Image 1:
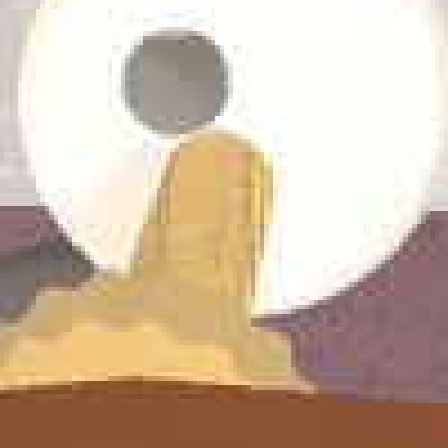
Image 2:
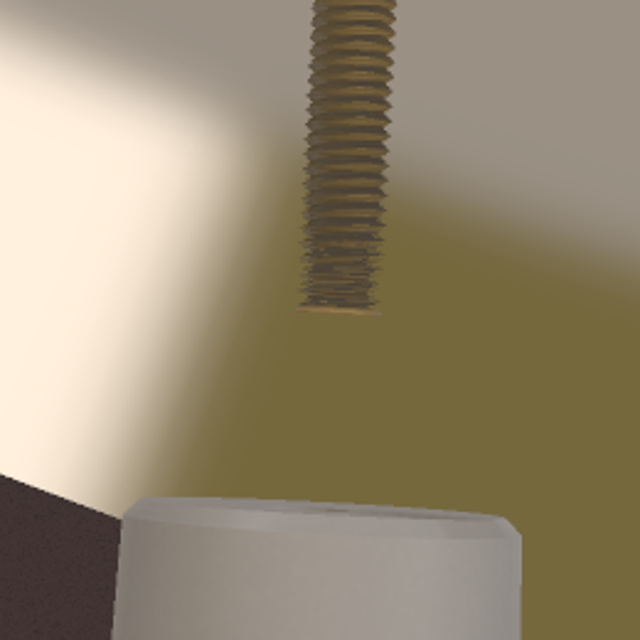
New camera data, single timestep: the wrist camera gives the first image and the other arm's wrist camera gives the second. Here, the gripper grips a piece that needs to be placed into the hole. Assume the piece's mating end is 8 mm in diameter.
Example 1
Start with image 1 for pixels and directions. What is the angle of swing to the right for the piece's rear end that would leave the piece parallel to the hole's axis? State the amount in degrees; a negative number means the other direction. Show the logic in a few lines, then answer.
Tip at (218, 183)
30 mm back along its center line: (168, 363)
If it were straight, that would be at (241, 362)
The difference has a component of 72.7 px to the left
At about 17.94 px/mm, that's 72.7 / 17.94 = 4.1 mm
Its rear end leans asin(4.1 / 30) = 8° that way, so its tip points to the right
Final answer: +8
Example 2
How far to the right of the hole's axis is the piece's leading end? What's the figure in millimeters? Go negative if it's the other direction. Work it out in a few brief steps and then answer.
Tip at (218, 183), hole at (176, 82)
Gap along the axis ≈ 16.8 mm
Pushed straight in, it lands at (209, 112)
Its miss has a component of 30.0 px to the right
Scale that way ≈ 12.79 px/mm
Offset = 30.0 / 12.79 = 2.3 mm
Final answer: +2.3
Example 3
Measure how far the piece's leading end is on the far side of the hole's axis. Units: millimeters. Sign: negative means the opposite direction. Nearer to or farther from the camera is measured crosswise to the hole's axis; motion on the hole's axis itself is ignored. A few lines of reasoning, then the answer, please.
Image 1: tip at (218, 183), hole at (176, 82)
Image 2: tip at (338, 314), hole at (300, 508)
Let g be the gap along the axis, d the offset away from image 1's camera, and s the offset to the right in image 1
s ≈ 2.3 mm
In image 1 it looks 7.1 mm out along the axis: 0.27 g + 0.96 d - 0.02 s = 7.1
In image 2 it looks 16.8 mm out along the axis: 1.0 g + 0.03 s = 16.8
Solving: g = 16.7 mm, d = 2.7 mm
Final answer: +2.7
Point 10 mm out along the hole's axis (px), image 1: (179, 120)
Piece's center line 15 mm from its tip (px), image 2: (346, 149)
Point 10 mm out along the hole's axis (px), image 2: (306, 387)
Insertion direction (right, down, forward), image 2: [-0.05, 0.97, -0.23]
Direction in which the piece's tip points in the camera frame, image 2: [-0.05, 0.99, -0.10]
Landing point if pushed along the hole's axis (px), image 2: (329, 508)
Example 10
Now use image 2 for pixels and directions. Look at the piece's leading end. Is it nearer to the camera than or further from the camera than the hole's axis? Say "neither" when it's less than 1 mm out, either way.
Further
